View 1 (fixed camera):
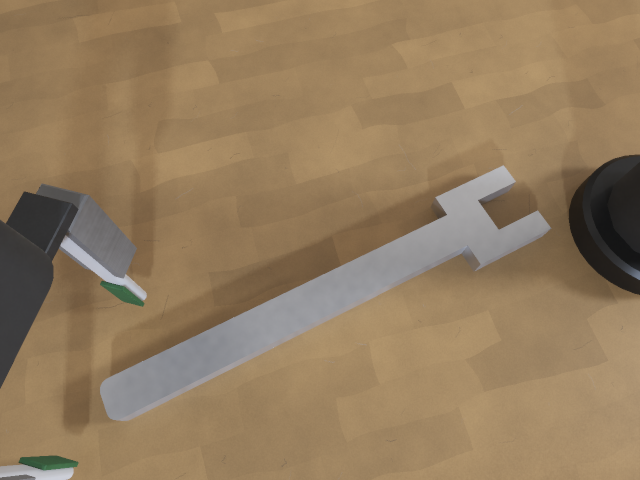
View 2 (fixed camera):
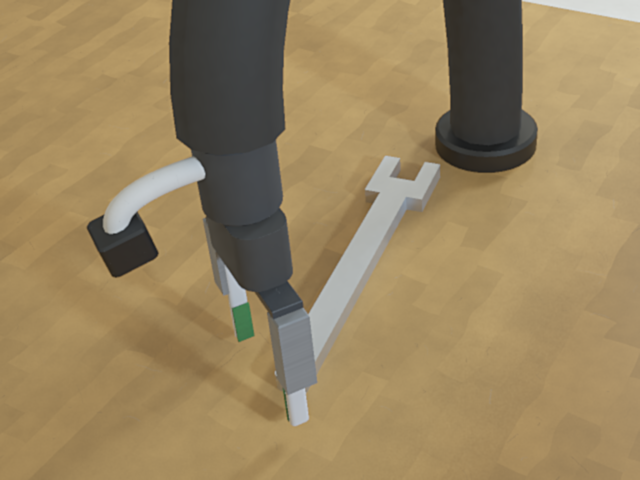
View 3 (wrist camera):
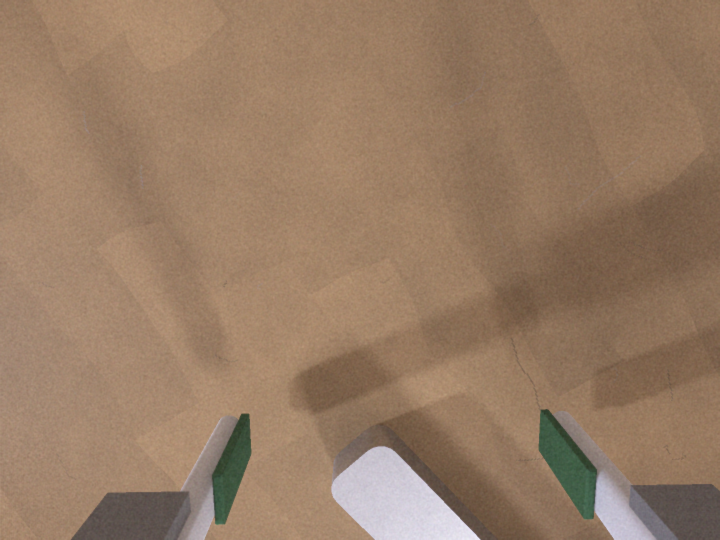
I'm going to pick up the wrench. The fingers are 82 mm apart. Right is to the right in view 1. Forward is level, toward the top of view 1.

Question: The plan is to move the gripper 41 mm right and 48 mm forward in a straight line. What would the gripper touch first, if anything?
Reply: The wrench
